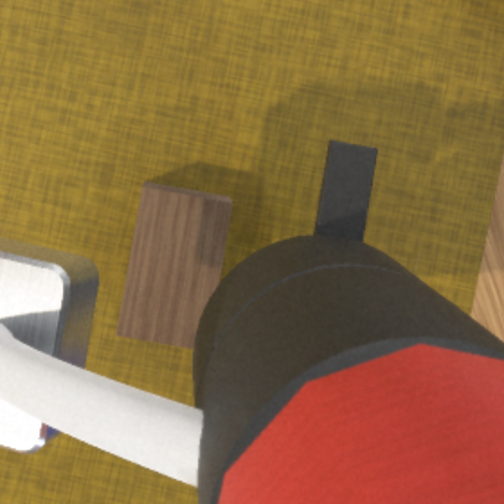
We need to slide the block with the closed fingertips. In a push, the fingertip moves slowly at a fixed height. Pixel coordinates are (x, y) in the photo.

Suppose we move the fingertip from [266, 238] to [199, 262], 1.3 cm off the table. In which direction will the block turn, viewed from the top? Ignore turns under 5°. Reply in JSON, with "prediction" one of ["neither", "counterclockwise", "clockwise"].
{"prediction": "neither"}
